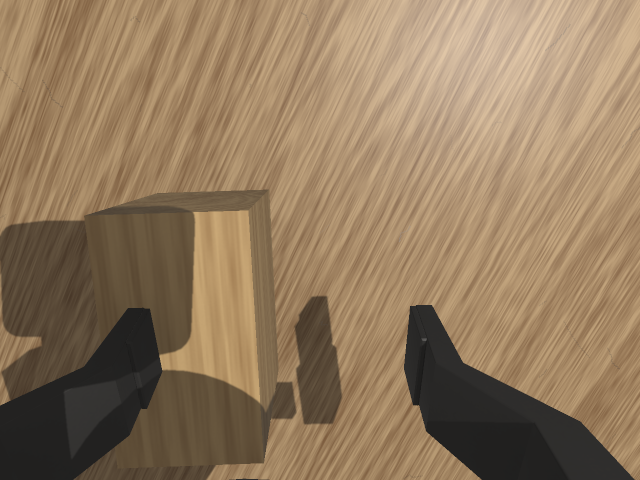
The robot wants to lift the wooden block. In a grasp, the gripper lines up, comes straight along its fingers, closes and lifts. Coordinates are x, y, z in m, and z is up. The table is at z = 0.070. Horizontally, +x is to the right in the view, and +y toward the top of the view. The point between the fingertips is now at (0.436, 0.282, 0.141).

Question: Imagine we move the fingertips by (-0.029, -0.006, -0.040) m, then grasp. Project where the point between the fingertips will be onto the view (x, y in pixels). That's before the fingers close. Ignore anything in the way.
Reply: (213, 311)

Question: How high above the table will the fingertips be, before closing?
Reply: 0.031 m

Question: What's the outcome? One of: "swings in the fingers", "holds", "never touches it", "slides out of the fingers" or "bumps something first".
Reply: holds

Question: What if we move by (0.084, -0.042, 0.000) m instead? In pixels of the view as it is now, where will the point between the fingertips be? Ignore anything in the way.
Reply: (546, 461)

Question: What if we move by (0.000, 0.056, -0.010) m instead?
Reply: (281, 149)

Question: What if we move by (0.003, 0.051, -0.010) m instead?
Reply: (291, 166)

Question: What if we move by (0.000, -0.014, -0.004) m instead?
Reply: (283, 376)
